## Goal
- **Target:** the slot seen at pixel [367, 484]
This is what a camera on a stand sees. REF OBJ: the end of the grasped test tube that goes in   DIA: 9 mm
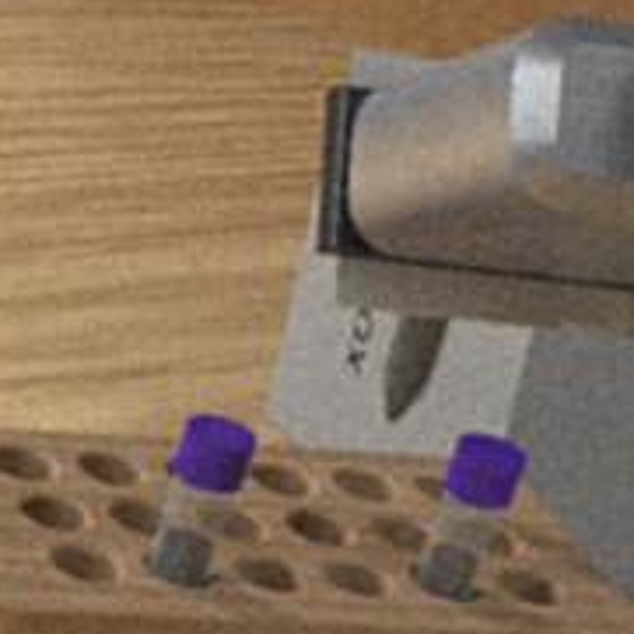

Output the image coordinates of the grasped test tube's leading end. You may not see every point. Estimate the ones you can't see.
(390, 423)
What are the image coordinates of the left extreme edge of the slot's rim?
(335, 474)
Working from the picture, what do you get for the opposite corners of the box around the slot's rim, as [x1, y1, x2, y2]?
[335, 468, 398, 501]
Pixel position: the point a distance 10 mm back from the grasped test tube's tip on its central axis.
(407, 368)
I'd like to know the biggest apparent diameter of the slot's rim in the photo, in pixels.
66
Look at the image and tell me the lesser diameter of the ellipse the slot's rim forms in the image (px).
27
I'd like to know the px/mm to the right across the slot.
6.3
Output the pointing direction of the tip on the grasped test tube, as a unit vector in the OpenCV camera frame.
[-0.19, 0.87, 0.46]
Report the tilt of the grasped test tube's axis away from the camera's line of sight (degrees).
68
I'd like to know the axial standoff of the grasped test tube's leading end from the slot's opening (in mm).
7.4
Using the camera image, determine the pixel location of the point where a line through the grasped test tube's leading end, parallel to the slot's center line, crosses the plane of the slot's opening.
(376, 462)
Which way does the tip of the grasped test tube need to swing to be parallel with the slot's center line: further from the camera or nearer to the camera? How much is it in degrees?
1° further
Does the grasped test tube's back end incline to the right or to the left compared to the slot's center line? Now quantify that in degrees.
1° left
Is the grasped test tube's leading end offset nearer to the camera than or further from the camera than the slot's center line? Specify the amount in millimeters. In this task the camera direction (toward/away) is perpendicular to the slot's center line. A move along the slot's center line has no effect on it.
9.7 mm further
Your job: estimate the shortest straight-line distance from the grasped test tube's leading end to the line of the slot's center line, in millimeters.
9.7
